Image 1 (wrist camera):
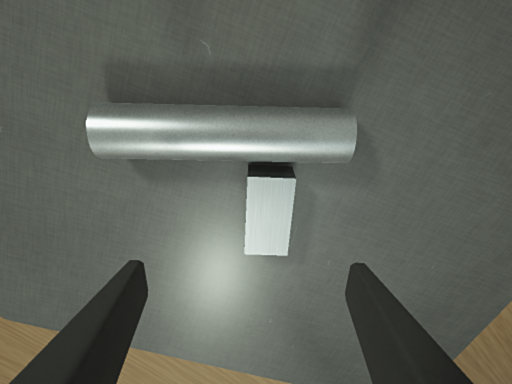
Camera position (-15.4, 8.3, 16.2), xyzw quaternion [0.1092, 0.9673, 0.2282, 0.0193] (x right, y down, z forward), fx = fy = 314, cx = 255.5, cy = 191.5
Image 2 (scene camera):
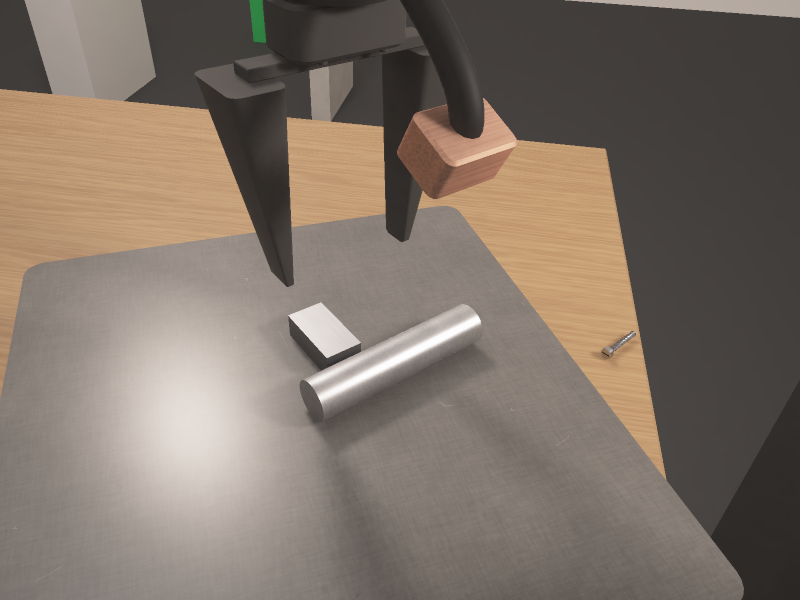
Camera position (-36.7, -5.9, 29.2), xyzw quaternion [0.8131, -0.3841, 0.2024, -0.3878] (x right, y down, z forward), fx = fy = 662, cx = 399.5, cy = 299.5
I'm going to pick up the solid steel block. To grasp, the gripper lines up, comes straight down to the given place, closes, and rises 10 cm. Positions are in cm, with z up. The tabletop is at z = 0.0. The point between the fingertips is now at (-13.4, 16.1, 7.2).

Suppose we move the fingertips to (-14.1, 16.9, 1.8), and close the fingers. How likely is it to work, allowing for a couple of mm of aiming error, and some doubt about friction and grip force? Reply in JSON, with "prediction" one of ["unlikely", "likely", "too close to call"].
{"prediction": "too close to call"}
